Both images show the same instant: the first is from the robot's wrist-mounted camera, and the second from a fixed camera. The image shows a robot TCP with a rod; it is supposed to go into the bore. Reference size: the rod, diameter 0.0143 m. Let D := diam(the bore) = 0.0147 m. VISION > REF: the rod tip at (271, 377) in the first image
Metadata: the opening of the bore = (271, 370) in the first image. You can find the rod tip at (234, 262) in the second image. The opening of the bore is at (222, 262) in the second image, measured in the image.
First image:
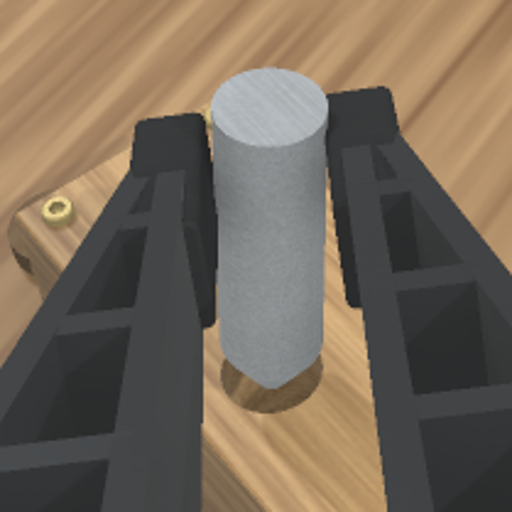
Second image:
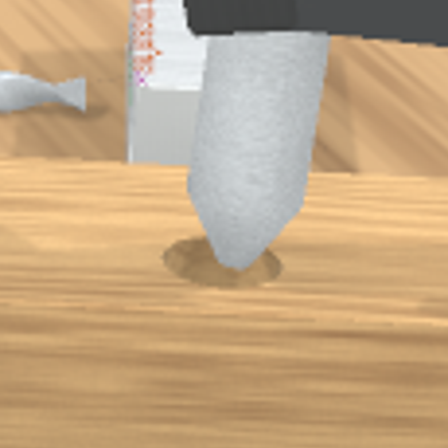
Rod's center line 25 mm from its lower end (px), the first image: (270, 254)
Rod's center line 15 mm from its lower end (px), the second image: (252, 144)
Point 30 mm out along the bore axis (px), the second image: (245, 31)
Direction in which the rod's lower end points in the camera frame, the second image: [-0.11, 0.93, 0.34]
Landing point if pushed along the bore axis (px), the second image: (233, 265)
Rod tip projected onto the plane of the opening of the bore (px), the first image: (271, 379)
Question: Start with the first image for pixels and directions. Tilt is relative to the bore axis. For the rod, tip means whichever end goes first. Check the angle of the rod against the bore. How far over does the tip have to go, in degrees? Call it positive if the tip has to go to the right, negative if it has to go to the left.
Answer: +7°
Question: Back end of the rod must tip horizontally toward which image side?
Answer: Left
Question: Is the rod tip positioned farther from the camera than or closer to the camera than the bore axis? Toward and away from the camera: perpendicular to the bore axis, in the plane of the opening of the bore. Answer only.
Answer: Closer
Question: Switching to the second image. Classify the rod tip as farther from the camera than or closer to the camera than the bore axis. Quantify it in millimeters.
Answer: 1 mm closer
